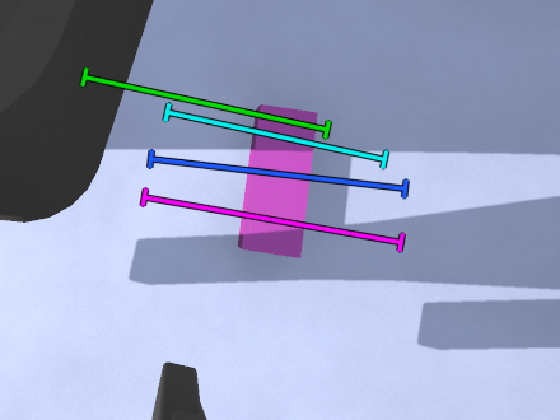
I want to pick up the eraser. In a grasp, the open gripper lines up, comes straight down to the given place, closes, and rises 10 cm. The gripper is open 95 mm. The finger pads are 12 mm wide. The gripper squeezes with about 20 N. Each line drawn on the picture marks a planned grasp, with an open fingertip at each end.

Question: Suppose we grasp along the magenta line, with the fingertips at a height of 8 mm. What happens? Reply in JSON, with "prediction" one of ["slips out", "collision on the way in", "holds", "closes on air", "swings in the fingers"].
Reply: {"prediction": "holds"}
